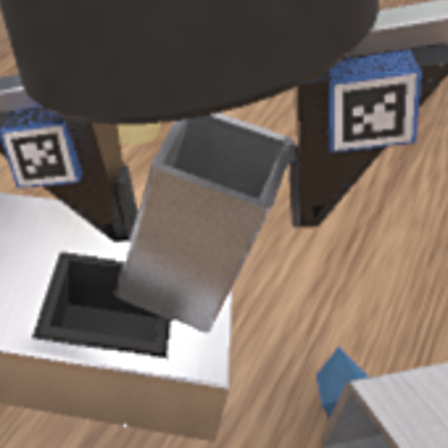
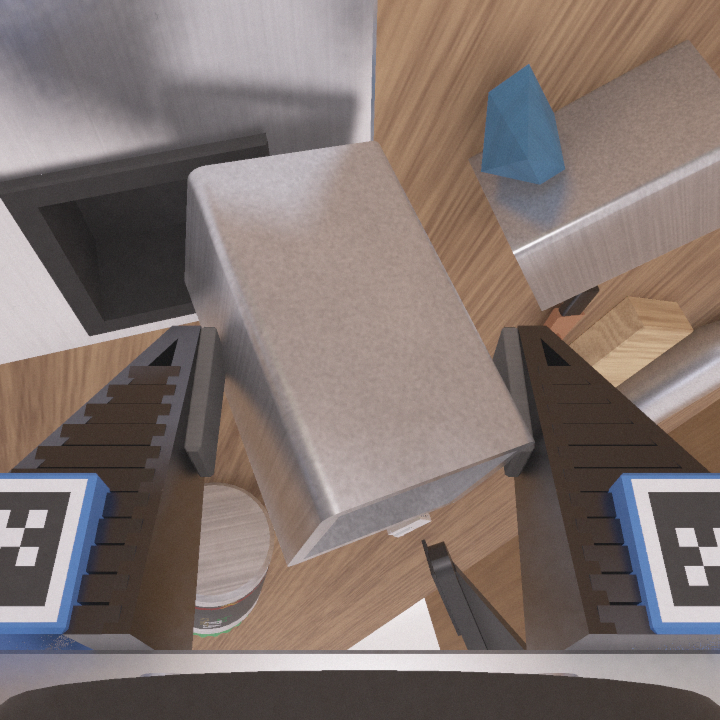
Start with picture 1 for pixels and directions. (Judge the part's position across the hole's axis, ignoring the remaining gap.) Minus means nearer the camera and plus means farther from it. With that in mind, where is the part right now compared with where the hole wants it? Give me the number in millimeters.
+7.1 mm
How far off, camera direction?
7.1 mm too far from the camera.
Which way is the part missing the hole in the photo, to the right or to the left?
It's missing it to the right.
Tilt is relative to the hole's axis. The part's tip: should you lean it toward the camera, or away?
toward
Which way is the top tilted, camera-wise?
Toward the camera.
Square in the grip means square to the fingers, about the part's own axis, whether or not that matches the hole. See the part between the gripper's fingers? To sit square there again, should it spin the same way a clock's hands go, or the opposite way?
It should spin the opposite way to a clock's hands, by 14.7°.
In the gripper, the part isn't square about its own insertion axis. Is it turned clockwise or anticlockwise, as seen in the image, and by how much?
clockwise, 14.7°
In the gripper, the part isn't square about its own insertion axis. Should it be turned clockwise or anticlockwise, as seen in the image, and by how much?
anticlockwise, 14.7°
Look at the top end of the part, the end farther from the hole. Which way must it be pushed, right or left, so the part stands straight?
Left
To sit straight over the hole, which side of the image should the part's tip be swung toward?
Right
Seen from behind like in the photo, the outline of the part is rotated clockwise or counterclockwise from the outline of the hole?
clockwise
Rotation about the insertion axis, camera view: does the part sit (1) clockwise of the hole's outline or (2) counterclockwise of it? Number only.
1
